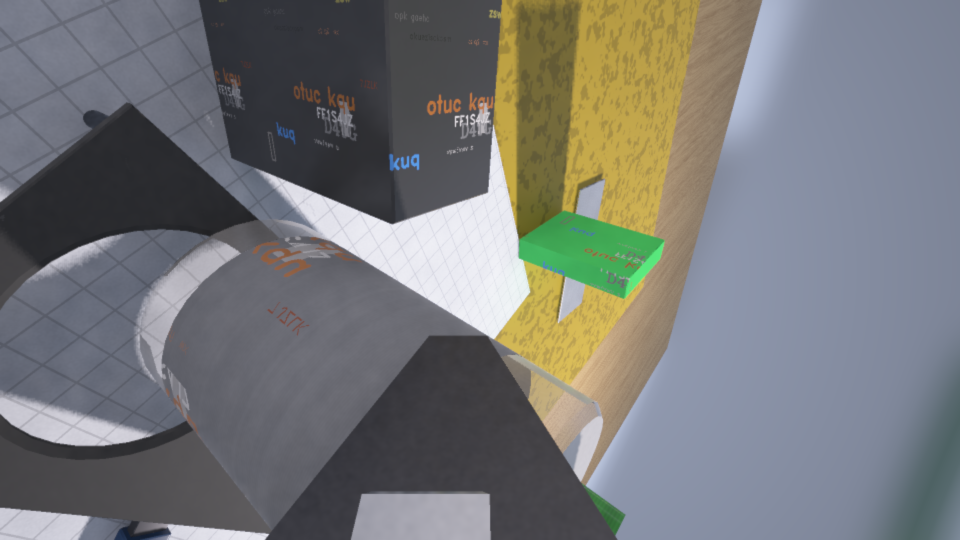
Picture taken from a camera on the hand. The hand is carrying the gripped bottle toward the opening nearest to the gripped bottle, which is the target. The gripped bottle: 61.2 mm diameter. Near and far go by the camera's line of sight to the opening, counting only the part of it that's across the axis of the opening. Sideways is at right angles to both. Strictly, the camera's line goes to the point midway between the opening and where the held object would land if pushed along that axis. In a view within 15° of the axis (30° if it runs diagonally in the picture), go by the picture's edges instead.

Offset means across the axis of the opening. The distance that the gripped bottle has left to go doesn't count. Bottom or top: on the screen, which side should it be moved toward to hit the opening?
bottom
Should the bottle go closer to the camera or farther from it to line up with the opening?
Closer
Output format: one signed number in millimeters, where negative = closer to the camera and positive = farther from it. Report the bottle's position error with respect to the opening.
8.5
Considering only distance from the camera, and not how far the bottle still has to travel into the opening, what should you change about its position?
Move it closer to the camera
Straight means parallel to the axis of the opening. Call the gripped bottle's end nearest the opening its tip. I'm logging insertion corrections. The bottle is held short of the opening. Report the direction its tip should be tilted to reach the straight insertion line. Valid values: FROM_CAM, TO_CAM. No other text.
FROM_CAM
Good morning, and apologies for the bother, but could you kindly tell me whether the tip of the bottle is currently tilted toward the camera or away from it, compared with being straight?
Toward
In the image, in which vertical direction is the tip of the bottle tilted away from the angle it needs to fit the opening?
Up
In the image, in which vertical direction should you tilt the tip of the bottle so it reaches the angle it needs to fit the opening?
Down
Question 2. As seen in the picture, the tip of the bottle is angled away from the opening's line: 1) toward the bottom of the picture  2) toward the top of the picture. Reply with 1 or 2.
2
